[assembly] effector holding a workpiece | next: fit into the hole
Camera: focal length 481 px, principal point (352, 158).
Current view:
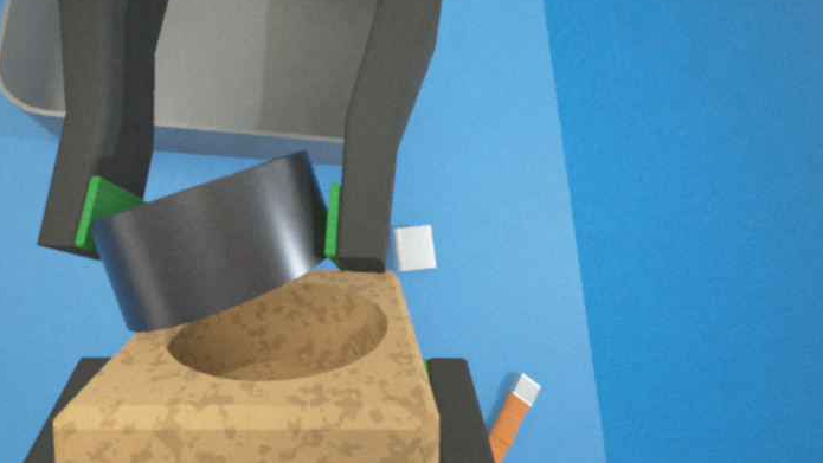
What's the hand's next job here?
Tilt the workpiece's tail end 18.3 degrees right and 7.2 degrees towards the camera, pivoting on its leading end. Shift the workpiece 0.8 cm right and 0.3 cm towards the camera. Then push it straight in.
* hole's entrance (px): (279, 320)
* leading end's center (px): (238, 277)
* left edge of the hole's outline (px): (165, 329)
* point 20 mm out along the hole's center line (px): (278, 225)
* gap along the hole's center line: 0.8 cm
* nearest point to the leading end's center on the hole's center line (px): (279, 280)
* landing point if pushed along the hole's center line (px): (239, 317)
